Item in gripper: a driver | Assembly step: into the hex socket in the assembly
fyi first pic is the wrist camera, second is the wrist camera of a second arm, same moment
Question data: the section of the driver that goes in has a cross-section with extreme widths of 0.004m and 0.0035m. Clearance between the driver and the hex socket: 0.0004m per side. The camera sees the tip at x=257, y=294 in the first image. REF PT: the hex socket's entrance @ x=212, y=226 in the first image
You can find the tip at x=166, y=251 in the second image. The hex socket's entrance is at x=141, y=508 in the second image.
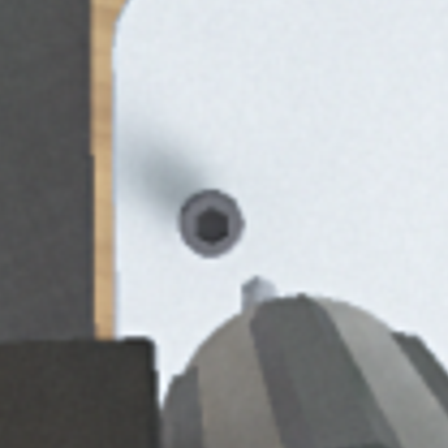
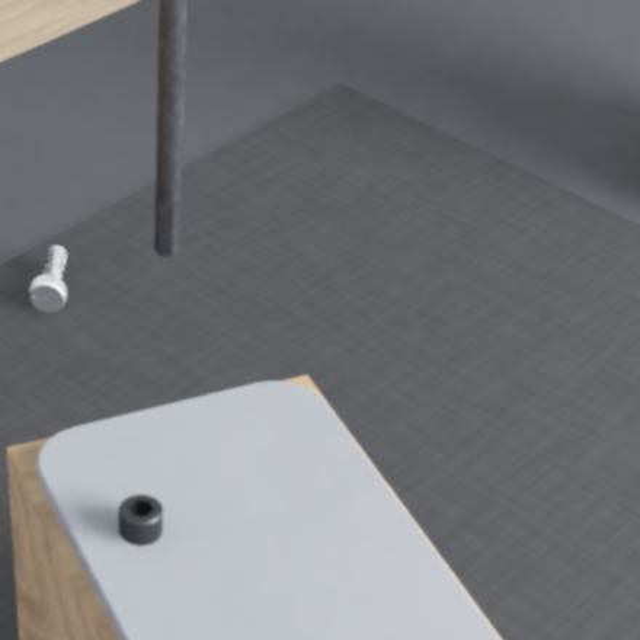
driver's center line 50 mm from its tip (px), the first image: x=283, y=370
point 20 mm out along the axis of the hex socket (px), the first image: x=216, y=242
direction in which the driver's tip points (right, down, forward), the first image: [0.03, -0.20, 0.98]
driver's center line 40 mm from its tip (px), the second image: x=171, y=13
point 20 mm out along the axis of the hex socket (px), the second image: x=142, y=426
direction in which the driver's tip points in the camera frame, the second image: [-0.04, 0.70, 0.71]
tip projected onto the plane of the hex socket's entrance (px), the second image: x=159, y=509
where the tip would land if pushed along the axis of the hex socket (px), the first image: x=236, y=237
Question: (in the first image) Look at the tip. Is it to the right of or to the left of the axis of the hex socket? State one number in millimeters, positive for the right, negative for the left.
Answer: 3.0
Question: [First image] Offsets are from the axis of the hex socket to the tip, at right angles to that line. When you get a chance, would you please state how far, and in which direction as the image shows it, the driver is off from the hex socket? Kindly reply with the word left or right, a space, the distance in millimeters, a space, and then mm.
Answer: right 3.0 mm
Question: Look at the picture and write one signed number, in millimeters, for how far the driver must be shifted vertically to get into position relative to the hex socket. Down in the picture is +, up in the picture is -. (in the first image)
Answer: -1.4 mm
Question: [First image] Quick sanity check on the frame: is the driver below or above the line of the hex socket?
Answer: Below
